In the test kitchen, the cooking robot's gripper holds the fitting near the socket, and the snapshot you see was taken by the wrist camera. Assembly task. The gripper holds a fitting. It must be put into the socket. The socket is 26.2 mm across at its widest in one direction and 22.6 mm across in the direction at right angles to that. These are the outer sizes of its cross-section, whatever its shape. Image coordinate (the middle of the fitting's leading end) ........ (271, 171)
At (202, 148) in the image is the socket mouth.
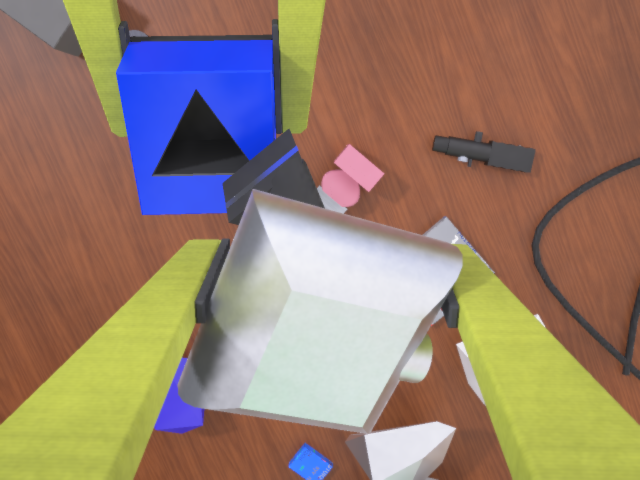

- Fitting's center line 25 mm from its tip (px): (285, 219)
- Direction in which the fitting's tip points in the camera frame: [-0.19, -0.51, 0.84]
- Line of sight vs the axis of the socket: 30°
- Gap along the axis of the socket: 1.9 mm
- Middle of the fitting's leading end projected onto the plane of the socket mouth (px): (271, 167)
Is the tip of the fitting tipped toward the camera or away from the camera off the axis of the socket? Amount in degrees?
7° away
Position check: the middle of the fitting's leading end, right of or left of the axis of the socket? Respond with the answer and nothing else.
Right
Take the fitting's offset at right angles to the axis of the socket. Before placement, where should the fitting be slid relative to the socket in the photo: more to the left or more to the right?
It should be slid more to the left.
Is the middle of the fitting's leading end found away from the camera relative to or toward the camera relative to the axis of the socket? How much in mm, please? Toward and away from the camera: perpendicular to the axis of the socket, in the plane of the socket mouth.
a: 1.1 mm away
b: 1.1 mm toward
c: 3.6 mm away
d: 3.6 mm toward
c
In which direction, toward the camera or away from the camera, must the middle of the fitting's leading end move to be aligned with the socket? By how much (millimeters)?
3.6 mm toward
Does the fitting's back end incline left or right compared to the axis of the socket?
Right
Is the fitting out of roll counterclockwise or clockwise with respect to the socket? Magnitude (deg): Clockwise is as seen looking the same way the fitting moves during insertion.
23° clockwise
